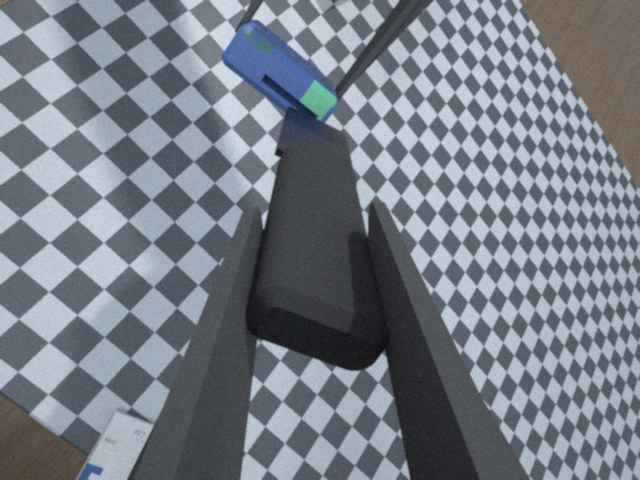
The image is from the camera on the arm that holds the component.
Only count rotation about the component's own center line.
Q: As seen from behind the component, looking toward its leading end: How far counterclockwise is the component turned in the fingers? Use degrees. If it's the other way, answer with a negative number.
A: -28
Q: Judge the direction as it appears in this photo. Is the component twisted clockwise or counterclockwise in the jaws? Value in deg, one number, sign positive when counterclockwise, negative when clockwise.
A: -28
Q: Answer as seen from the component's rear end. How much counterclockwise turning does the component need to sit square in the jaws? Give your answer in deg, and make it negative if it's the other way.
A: +28
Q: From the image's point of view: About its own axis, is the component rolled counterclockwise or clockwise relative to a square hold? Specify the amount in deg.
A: Clockwise, 28°
